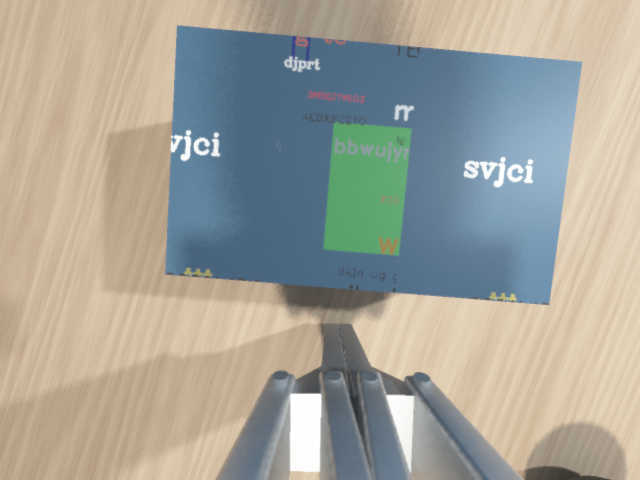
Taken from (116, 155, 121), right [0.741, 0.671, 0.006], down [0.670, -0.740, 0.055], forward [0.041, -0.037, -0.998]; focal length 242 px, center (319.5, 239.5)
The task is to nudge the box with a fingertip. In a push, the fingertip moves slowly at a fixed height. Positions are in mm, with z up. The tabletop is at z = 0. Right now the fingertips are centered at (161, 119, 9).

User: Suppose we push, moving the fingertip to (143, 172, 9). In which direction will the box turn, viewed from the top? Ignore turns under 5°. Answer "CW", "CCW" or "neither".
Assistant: CCW

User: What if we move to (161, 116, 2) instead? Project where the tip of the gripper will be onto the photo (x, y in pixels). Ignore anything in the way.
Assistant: (333, 342)

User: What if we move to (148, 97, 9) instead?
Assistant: (285, 361)
